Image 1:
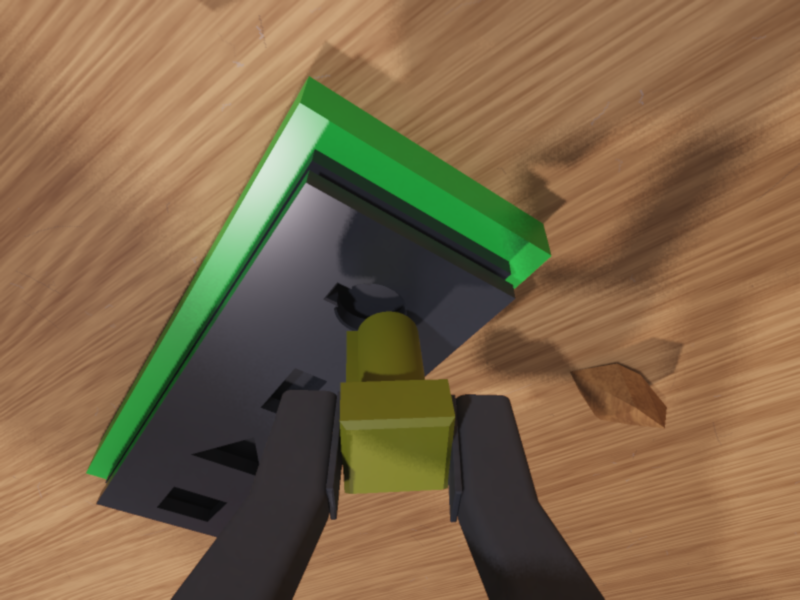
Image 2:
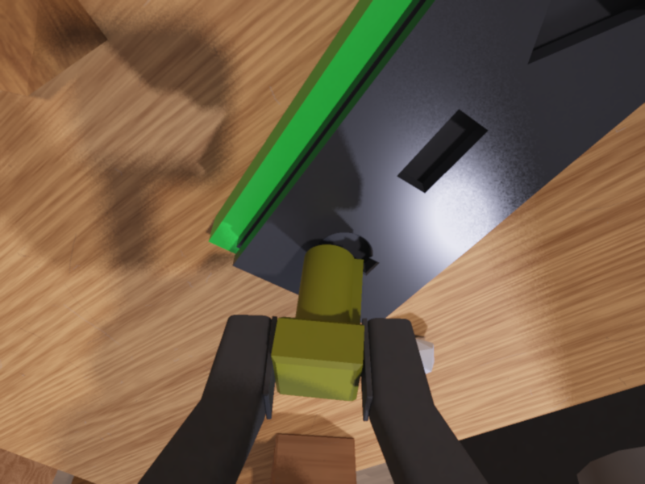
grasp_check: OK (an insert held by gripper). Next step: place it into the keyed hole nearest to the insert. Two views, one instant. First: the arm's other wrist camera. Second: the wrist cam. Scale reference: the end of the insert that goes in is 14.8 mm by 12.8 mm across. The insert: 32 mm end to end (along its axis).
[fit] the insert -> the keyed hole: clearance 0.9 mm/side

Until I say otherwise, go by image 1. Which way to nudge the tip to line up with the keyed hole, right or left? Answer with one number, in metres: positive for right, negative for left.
-0.0039
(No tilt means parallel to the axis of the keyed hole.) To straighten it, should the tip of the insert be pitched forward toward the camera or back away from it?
The tip should be pitched forward toward the camera.
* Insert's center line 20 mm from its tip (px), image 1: (393, 405)
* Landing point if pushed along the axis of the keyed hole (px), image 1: (388, 319)
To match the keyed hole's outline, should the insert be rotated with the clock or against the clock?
with
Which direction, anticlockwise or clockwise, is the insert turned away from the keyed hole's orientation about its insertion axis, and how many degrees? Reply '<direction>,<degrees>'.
anticlockwise,33
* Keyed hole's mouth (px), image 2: (343, 254)
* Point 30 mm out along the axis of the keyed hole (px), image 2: (347, 350)
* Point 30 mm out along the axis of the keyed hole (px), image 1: (359, 433)
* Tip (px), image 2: (329, 259)
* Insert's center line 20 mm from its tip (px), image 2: (321, 330)
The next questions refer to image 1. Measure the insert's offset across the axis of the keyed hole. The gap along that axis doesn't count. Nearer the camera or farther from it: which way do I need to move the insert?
Nearer the camera.
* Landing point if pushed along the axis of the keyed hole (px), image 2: (329, 247)
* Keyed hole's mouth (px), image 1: (370, 310)
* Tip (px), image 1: (387, 335)
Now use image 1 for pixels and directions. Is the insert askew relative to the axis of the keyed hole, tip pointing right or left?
Left
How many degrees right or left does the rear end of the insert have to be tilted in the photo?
5° left.
